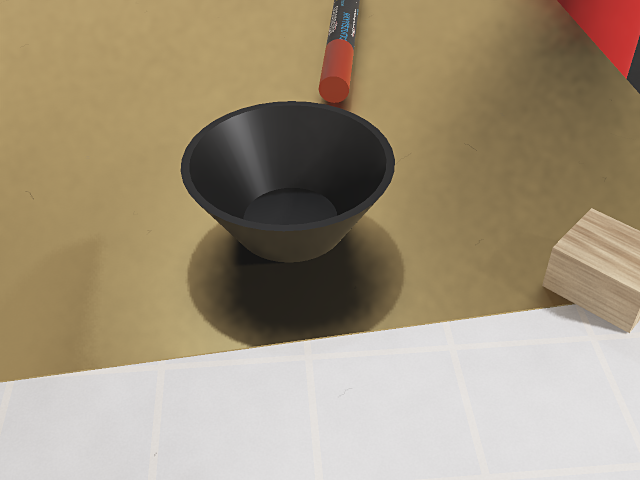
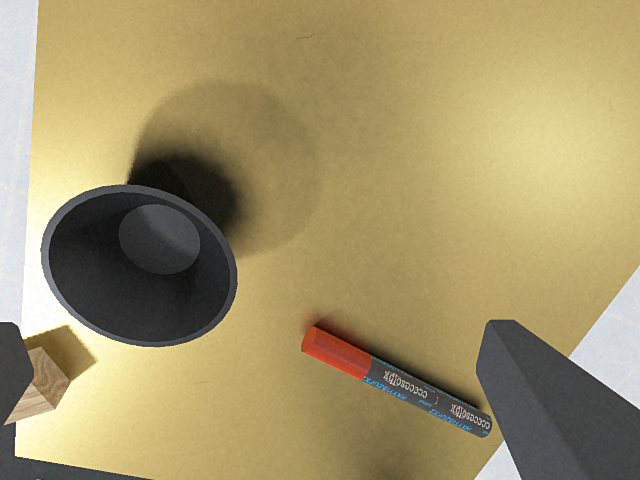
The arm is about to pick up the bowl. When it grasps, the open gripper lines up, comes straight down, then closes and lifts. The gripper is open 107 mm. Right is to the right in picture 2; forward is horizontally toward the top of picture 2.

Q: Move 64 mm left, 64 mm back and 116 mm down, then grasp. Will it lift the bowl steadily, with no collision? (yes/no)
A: yes

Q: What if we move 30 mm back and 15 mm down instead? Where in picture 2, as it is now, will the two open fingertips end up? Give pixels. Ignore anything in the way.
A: (84, 393) and (447, 389)

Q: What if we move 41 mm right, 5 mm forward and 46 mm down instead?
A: (227, 235) and (558, 235)
